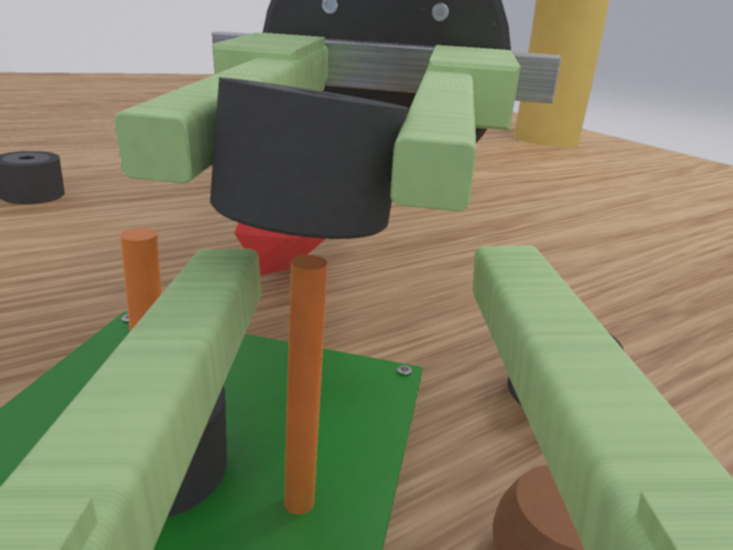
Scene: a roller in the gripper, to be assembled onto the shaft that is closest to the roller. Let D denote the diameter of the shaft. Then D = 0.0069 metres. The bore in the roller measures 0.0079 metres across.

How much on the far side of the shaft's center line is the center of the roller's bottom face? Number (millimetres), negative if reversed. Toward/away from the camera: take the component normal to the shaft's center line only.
-1.0
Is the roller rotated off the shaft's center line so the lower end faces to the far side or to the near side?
Near side
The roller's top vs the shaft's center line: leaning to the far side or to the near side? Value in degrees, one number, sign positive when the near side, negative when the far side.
-6
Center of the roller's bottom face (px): x=300, y=214
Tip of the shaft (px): x=309, y=261
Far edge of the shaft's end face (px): x=309, y=254
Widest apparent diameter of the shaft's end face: 36 px
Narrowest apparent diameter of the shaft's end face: 15 px
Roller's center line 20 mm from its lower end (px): x=314, y=100
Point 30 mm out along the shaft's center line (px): x=316, y=99
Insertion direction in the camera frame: [-0.08, 0.90, 0.42]
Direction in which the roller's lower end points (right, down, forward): [-0.16, 0.94, 0.31]
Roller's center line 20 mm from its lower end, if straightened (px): x=304, y=100
